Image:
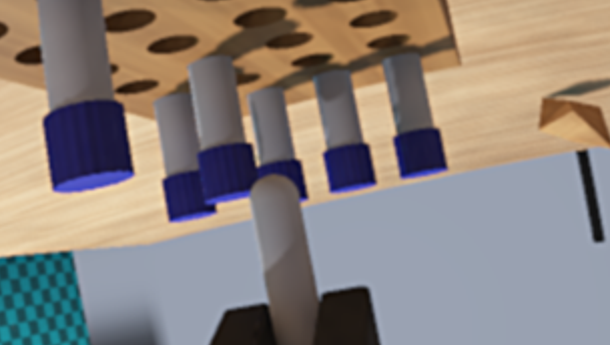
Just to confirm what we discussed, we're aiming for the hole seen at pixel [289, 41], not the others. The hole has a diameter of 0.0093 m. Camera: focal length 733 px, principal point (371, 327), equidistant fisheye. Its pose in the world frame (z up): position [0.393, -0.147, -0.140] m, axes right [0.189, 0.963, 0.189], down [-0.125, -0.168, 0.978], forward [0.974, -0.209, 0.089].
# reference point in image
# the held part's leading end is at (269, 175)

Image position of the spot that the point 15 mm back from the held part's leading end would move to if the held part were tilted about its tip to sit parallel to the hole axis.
(285, 259)
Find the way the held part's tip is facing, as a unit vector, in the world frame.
[0.00, 0.00, -1.00]
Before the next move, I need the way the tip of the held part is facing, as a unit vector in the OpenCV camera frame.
[-0.19, -0.98, -0.09]
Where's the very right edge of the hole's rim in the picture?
(313, 36)
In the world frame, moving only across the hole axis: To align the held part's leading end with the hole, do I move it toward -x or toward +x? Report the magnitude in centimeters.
0.8 cm +x
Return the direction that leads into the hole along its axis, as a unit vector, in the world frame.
[0.00, 0.00, -1.00]
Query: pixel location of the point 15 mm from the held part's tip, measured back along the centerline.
(285, 259)
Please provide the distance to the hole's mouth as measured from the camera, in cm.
14.0 cm
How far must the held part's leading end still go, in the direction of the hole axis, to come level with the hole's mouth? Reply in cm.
2.6 cm
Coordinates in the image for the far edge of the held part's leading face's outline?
(270, 177)
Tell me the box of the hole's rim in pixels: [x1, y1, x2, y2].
[265, 32, 313, 49]
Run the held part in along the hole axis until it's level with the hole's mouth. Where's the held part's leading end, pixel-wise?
(245, 39)
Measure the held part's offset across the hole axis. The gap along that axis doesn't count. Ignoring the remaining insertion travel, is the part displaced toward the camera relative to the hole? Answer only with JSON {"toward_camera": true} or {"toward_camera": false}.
{"toward_camera": true}
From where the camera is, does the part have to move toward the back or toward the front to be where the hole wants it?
back
